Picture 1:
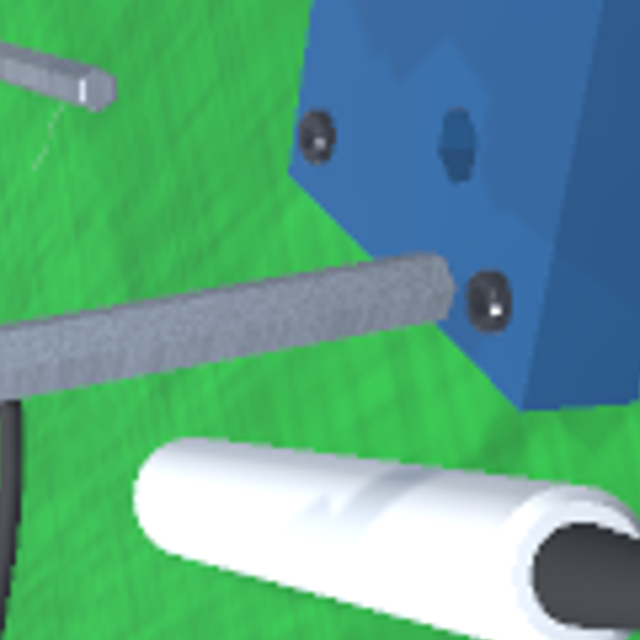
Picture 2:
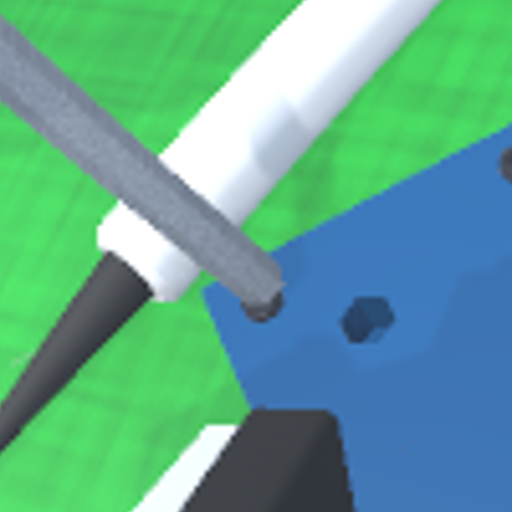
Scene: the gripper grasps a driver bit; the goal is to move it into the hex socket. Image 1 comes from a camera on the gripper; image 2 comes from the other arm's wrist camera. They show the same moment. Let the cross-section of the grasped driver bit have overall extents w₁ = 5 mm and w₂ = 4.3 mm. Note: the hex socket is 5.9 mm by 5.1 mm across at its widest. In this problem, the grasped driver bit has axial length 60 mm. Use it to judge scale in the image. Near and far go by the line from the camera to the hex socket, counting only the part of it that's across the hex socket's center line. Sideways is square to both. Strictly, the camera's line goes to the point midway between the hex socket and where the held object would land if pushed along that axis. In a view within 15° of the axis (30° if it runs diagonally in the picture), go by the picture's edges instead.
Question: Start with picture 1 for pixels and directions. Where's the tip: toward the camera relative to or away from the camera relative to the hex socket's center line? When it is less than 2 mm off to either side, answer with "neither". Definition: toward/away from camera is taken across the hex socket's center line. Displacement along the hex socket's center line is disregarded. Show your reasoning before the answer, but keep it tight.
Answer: Picture 1: tip at (436, 284), hex socket at (457, 144)
Picture 2: tip at (264, 284), hex socket at (367, 320)
Let g be the gap along the axis, d the offset away from picture 1's camera, and s the offset downward in picture 1
s ≈ 9.4 mm
In picture 1 it looks 1.7 mm out along the axis: 0.89 g + 0.45 d - 0.01 s = 1.7
In picture 2 it looks -7.1 mm across the axis (right is positive): 0.92 d - 0.39 s = -7.1
Solving: g = 3.9 mm, d = -3.7 mm
Final answer: toward

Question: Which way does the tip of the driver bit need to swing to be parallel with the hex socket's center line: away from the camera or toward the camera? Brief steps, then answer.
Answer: If it were straight, the driver bit would be seen about 64° from end-on
It's seen about 54° from end-on
Its back end leans 64 - 54 = 10° toward the camera, so its tip points away from the camera
Final answer: toward

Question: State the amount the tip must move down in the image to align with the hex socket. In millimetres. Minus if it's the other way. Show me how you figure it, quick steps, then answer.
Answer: Tip at (436, 284), hex socket at (457, 144)
Gap along the axis ≈ 3.9 mm
Pushed straight in, it lands at (490, 281)
Its miss has a component of 138.0 px down in the image
Scale that way ≈ 14.73 px/mm
Offset = 138.0 / 14.73 = 9.4 mm
Final answer: -9.4
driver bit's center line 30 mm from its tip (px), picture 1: (36, 356)
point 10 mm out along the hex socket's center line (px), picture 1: (319, 153)
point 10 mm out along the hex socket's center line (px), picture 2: (336, 265)
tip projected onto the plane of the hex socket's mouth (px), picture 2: (277, 304)

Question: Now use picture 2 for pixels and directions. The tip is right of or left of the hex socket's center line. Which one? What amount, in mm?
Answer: left, 6.8 mm
